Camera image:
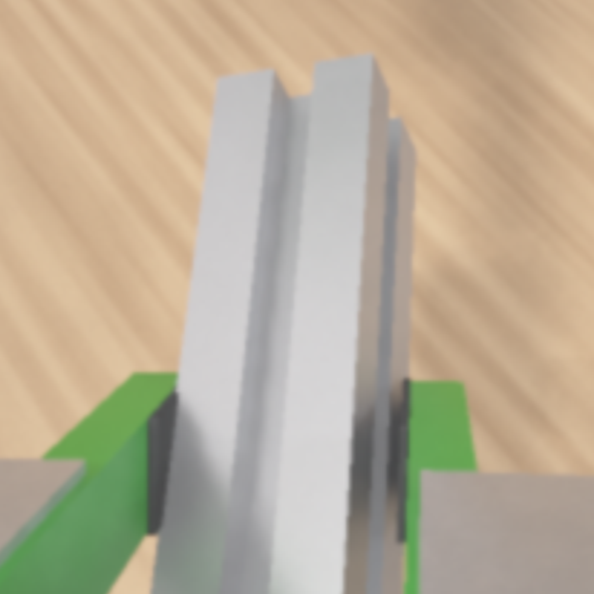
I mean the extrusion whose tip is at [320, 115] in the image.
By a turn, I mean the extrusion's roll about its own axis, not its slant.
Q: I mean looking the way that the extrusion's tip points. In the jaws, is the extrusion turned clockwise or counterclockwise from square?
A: counterclockwise
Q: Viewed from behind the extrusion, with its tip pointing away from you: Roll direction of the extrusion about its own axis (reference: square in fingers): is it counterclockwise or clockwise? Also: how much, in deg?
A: 16.2° counterclockwise
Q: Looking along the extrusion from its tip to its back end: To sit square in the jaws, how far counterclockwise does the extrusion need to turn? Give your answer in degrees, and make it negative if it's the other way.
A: 16.2
